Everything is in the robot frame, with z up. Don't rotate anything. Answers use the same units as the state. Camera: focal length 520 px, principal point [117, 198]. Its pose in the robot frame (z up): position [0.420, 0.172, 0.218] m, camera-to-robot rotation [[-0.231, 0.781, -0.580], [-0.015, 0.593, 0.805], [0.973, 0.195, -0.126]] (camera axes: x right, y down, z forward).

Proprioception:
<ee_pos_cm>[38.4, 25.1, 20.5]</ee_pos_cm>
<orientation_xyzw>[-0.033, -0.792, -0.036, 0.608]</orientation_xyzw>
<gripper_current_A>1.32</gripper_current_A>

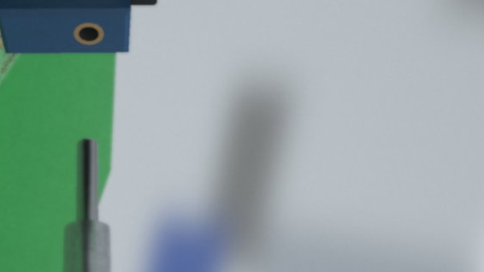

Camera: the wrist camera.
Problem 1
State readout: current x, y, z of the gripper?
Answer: [38.4, 25.1, 20.5]

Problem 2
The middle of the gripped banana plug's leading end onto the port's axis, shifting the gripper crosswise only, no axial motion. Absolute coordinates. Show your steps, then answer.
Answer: Now at [38.4, 25.1, 20.5]
Move by [0.0, 0.2, 0.0]
x: 38.4 + 0.0 = 38.4
y: 25.1 + 0.2 = 25.3
z: 20.5 + 0.0 = 20.5
=> [38.4, 25.3, 20.5]
